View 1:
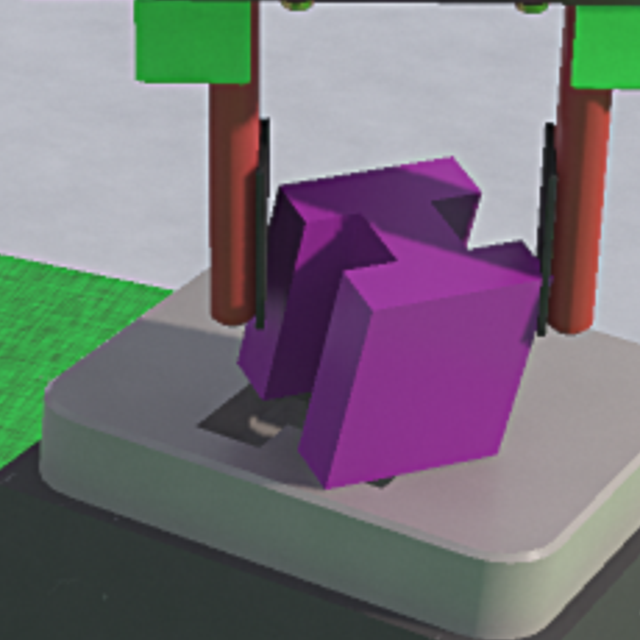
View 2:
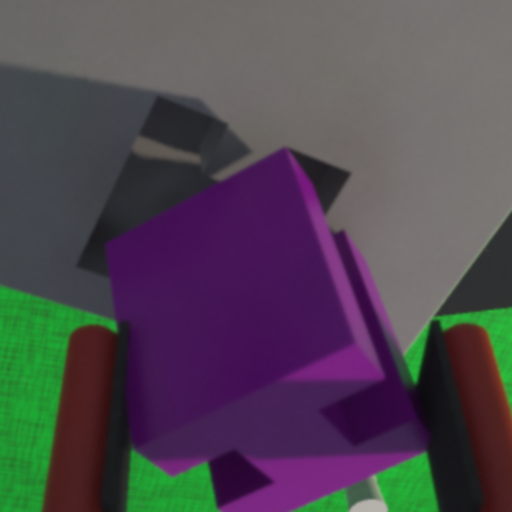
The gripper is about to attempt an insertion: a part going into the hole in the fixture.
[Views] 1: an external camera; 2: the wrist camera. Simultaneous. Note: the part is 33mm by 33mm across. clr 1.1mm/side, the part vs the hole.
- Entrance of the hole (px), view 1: (335, 416)
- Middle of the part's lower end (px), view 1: (366, 408)
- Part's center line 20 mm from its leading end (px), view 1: (390, 317)
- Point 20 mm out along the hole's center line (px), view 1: (347, 312)
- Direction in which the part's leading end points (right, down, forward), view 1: [-0.11, 0.74, 0.67]
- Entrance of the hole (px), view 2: (211, 220)
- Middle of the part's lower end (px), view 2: (241, 252)
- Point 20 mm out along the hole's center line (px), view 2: (221, 292)
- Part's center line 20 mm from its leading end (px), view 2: (267, 345)
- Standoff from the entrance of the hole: 4.2 mm
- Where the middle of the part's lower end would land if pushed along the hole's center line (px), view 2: (239, 238)
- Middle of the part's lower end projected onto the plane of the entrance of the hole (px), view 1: (363, 430)
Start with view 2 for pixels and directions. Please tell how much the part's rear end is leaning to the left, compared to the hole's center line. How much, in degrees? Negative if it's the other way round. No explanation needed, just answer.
-4.3
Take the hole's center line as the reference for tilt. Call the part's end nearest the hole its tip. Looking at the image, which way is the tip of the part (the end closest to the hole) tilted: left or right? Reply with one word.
left
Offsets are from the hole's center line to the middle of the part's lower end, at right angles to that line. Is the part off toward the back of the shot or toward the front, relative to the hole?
Toward the back
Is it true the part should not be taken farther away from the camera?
Yes
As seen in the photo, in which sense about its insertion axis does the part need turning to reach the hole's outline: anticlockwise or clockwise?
anticlockwise
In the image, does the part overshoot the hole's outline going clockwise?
Yes.
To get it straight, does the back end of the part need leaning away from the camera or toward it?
Toward the camera
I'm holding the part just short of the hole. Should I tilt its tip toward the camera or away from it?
Away from the camera.
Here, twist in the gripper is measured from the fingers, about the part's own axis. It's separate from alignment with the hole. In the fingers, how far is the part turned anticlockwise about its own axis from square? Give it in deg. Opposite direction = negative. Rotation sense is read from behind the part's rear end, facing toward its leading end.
29.2
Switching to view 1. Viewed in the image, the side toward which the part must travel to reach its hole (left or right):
Left
